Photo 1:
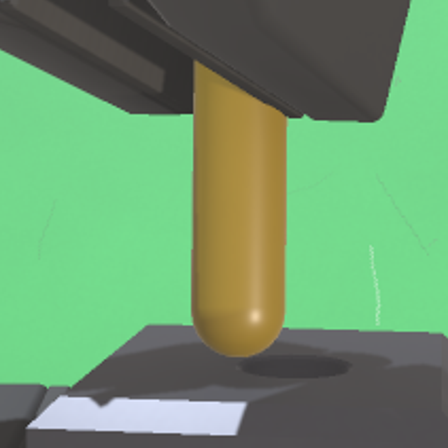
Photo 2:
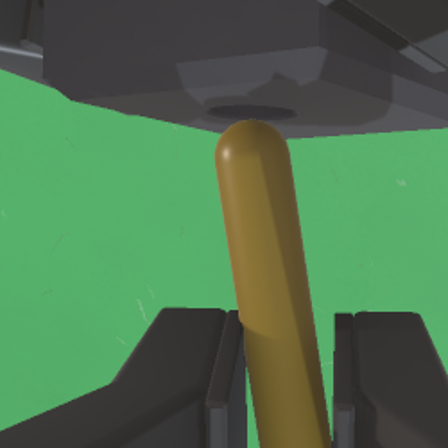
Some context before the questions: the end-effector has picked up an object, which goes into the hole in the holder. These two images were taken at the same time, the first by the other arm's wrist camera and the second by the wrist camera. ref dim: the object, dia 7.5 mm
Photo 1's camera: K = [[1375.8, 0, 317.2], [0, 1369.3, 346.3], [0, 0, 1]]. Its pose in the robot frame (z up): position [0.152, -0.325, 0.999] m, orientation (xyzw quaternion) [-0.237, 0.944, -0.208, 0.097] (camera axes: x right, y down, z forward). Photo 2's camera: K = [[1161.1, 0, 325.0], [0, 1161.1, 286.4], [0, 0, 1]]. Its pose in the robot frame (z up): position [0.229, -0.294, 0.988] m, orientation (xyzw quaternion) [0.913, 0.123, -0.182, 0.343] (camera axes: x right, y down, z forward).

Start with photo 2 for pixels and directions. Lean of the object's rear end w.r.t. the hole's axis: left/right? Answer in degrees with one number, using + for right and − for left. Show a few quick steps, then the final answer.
Tip at (246, 120)
30 mm back along its center line: (290, 410)
If it were straight, that would be at (240, 424)
The difference has a component of 51.1 px right
At about 9.93 px/mm, that's 51.1 / 9.93 = 5.1 mm
Its rear end leans asin(5.1 / 30) = 10° that way, so its tip points left
So: +10
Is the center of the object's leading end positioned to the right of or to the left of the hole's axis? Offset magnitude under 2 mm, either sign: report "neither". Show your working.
Tip at (246, 120), hole at (252, 113)
Gap along the axis ≈ 1.9 mm
Pushed straight in, it lands at (247, 100)
Its miss has a component of 5.3 px left
Scale that way ≈ 9.84 px/mm
Offset = 5.3 / 9.84 = 0.5 mm
So: neither
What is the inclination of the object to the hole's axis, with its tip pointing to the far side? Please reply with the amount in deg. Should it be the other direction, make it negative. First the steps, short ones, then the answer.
If it were straight, the object would be seen about 81° from end-on
It's seen about 92° from end-on
Its rear end leans 92 - 81 = 11° to the far side, so its tip points to the near side
So: -11
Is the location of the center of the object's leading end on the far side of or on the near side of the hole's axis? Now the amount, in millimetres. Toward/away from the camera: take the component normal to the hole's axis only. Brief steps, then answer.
Photo 2: tip at (246, 120), hole at (252, 113)
Photo 1: tip at (237, 356), hole at (295, 365)
Let g be the gap along the axis, d the offset away from photo 2's camera, and s the offset to the right in photo 2
s ≈ -0.5 mm
In photo 2 it looks 0.7 mm out along the axis: 0.99 g + 0.16 d = 0.7
In photo 1 it looks -4.6 mm across the axis (right is positive): 0.67 d - 0.75 s = -4.6
Solving: g = 1.9 mm, d = -7.4 mm
So: Near side, 7.4 mm
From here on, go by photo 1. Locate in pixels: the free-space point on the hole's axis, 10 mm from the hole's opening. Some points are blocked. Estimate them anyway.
(296, 248)
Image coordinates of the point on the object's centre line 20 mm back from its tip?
(240, 109)
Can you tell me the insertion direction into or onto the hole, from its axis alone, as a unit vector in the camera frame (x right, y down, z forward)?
[-0.01, 0.98, 0.19]
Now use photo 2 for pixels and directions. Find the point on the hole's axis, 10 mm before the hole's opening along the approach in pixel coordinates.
(250, 208)
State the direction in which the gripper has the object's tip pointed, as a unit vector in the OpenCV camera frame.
[-0.14, -0.97, -0.19]
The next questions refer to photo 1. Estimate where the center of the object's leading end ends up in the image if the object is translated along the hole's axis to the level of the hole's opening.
(237, 380)
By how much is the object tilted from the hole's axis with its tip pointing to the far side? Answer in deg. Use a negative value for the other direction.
-15
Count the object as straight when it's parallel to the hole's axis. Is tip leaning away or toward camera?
toward
